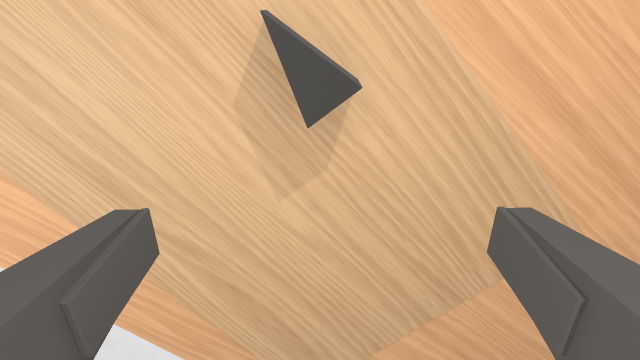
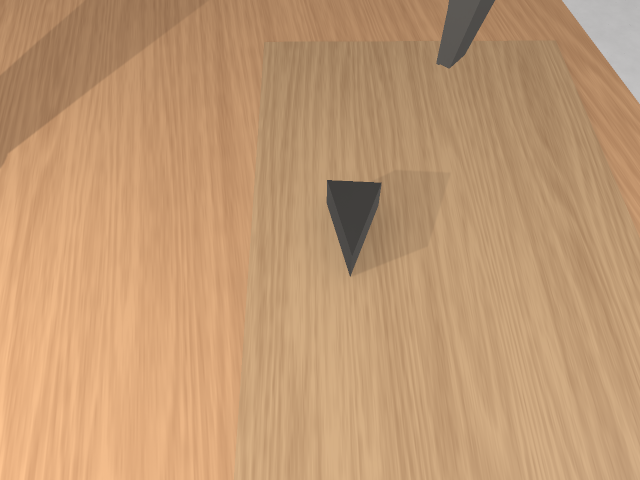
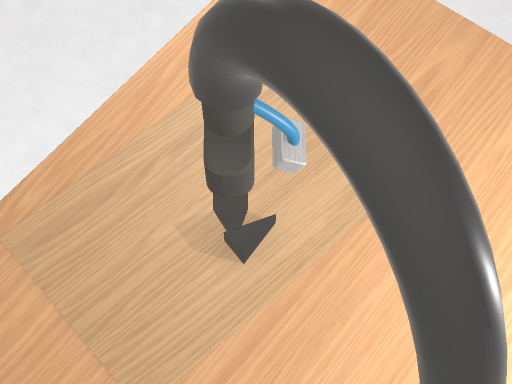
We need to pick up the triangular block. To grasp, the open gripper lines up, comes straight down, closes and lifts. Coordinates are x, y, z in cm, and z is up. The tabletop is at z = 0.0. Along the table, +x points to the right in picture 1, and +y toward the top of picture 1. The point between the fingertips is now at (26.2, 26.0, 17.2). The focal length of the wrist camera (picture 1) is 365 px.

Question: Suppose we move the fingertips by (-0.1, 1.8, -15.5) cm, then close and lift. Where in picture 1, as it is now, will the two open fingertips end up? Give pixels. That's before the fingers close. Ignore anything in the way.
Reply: (248, 71) and (391, 70)

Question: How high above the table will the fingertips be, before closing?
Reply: 1.7 cm

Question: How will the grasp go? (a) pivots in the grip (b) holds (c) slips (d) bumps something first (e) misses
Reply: b

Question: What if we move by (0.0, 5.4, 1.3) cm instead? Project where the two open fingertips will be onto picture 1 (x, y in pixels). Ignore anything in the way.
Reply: (64, 15) and (585, 11)

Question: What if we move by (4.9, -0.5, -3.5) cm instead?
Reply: (330, 188) and (581, 187)

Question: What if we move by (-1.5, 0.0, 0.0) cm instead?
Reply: (101, 230) and (436, 229)
